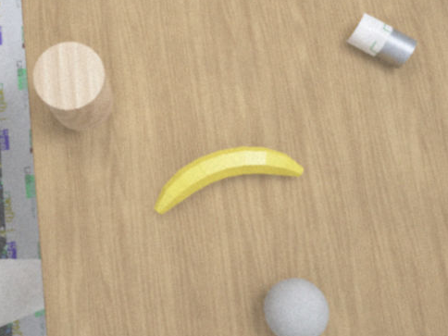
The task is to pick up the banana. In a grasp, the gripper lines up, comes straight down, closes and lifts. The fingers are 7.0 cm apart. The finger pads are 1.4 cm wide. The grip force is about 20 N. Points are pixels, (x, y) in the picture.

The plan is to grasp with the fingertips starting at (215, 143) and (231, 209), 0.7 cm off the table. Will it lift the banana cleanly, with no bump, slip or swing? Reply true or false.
true
